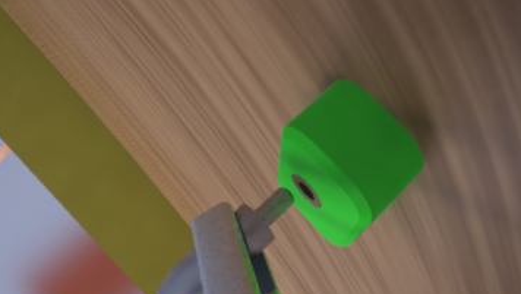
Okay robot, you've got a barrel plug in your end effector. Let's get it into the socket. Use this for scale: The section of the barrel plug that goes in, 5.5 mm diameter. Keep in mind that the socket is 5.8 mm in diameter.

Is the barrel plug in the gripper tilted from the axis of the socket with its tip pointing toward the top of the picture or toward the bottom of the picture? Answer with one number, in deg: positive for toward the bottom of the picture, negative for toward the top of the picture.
-1
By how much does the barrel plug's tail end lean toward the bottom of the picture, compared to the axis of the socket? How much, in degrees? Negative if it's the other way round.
1
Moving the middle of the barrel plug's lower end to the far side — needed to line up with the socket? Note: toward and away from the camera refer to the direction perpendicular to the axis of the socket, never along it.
No
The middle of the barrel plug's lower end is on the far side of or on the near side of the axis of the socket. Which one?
Far side
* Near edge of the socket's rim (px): (309, 188)
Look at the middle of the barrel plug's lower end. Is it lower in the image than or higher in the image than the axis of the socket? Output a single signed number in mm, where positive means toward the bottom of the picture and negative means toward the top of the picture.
-2.6
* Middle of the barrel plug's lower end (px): (288, 193)
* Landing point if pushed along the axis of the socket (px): (296, 186)
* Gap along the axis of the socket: 2.7 mm
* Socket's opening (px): (306, 191)
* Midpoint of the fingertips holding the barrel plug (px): (229, 240)
